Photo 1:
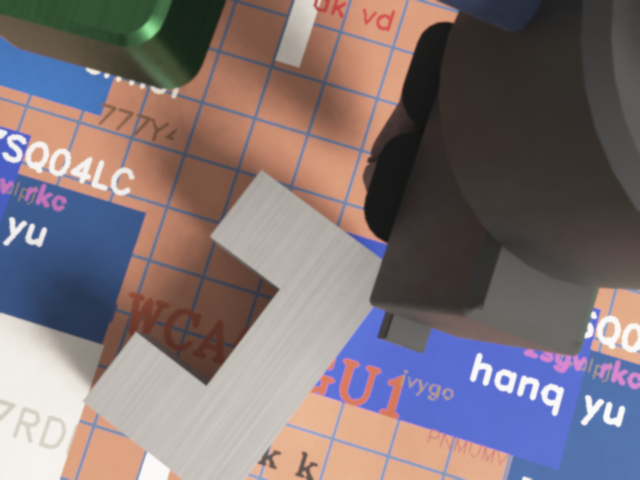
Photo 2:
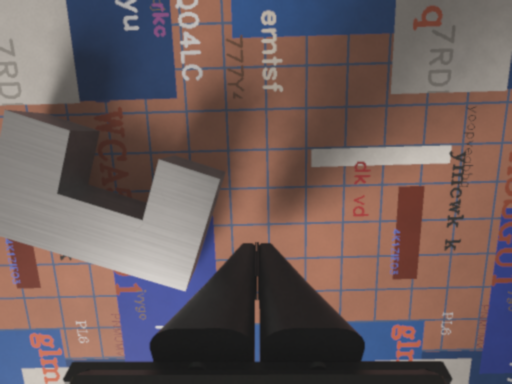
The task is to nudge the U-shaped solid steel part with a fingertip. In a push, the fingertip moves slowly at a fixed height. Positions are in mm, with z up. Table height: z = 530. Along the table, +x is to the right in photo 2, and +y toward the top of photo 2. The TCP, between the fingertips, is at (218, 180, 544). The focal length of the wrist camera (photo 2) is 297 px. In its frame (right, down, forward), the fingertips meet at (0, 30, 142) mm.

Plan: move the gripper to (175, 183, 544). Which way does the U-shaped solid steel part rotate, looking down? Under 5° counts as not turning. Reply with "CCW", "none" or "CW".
CW
